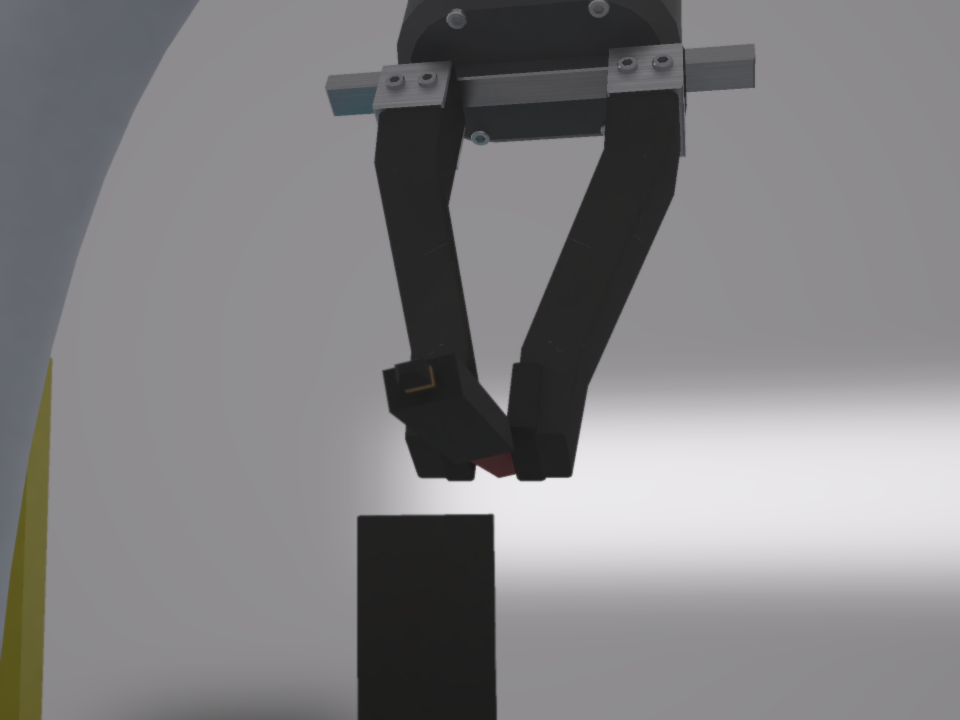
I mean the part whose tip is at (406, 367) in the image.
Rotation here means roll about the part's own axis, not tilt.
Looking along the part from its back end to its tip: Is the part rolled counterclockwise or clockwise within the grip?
clockwise
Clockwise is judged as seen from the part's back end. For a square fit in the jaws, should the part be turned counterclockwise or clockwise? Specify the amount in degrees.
counterclockwise, 12°
